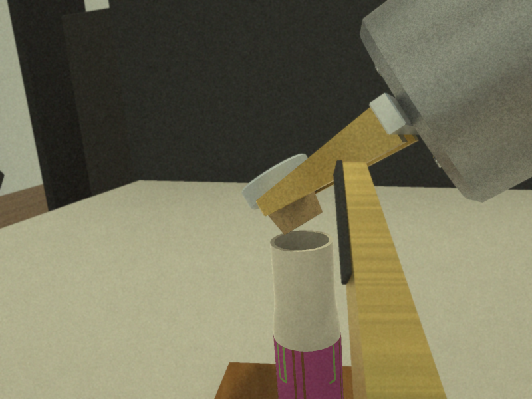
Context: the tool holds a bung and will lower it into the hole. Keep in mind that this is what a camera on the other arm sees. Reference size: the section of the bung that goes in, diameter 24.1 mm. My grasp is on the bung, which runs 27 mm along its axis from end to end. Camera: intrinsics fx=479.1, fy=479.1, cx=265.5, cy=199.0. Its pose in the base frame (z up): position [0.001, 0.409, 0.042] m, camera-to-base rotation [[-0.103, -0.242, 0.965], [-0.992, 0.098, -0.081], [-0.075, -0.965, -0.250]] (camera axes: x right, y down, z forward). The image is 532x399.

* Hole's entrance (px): (301, 240)
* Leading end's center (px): (303, 223)
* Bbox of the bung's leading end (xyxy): [284, 212, 322, 235]
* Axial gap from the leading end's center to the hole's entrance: 0.0080 m
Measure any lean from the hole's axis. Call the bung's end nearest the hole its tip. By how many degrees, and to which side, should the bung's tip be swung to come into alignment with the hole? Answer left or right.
28 degrees, left
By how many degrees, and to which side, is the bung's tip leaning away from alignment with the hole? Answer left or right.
28 degrees, right
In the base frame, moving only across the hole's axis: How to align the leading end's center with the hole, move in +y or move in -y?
+y
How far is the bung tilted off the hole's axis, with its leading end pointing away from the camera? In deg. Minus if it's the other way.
-18
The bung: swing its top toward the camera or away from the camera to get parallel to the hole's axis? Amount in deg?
18 degrees toward
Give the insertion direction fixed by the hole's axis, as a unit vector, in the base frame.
[0.00, 0.00, -1.00]
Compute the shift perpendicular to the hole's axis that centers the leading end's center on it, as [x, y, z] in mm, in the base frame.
[0.6, 1.3, 0.0]
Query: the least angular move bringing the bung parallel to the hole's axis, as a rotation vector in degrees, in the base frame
[25, -21, 0]
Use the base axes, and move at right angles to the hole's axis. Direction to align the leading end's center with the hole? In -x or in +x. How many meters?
0.0006 m +x
